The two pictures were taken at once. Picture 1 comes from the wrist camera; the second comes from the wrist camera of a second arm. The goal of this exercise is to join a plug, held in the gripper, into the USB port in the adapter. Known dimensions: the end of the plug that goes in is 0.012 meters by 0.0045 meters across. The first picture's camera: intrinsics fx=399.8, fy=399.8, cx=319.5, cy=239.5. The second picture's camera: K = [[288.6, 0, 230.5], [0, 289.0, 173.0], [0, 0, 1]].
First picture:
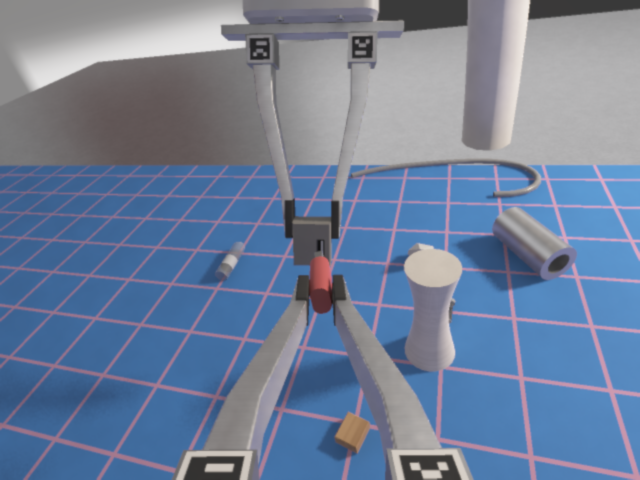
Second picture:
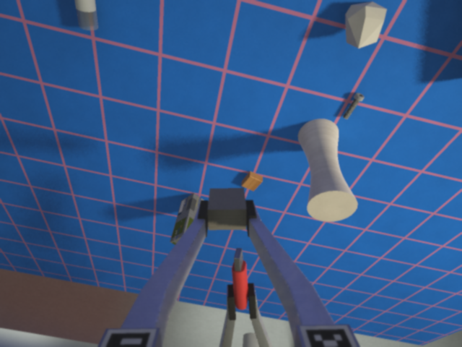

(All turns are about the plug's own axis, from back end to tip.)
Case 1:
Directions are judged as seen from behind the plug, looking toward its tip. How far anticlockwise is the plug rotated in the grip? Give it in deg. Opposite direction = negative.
12

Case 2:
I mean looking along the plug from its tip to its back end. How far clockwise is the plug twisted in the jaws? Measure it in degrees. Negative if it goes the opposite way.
12
